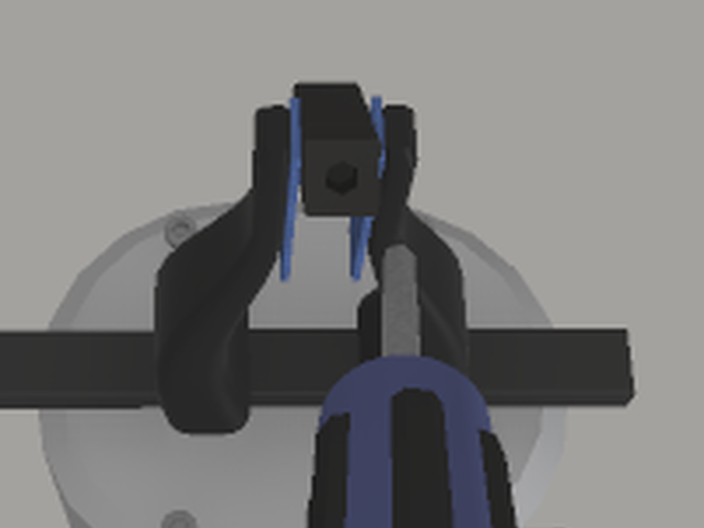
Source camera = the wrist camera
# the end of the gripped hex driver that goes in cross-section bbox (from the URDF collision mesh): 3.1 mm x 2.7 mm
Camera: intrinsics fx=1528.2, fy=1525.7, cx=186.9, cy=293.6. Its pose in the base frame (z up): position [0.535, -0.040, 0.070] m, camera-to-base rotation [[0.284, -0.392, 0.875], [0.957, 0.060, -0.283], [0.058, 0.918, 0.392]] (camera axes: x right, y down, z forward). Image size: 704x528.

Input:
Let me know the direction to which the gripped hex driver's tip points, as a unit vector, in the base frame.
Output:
[0.98, -0.17, 0.03]
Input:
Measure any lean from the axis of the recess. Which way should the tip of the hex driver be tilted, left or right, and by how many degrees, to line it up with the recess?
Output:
Left, 6 degrees
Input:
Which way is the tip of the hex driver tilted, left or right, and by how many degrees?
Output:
Right, 6 degrees
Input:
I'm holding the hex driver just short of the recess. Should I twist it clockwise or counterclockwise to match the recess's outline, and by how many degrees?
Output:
Counterclockwise, 12 degrees.
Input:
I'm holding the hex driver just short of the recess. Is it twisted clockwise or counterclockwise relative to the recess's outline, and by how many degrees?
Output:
Clockwise, 12 degrees.
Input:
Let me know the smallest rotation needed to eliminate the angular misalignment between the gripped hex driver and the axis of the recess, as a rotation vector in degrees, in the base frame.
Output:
[0, -1, -6]
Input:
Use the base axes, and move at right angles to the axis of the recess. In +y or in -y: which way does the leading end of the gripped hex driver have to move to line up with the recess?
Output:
-y
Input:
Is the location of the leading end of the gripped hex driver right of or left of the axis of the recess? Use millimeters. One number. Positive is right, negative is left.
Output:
2.9
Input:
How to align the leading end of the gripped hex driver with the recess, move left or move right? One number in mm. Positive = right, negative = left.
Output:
-2.9
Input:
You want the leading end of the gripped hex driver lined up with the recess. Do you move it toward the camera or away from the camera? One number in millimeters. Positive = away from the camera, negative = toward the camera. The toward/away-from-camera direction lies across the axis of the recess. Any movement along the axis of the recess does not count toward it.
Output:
-9.2
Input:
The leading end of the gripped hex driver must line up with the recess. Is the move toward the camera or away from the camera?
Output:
toward
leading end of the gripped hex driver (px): (398, 258)
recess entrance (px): (342, 178)
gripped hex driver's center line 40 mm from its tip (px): (404, 454)
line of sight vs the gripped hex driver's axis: 20°
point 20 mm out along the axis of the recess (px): (360, 248)
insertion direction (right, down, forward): [0.02, -0.36, 0.93]
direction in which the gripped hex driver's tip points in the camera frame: [0.12, -0.37, 0.92]
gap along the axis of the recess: 0.3 mm
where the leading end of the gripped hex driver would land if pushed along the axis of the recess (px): (398, 257)
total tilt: 6°
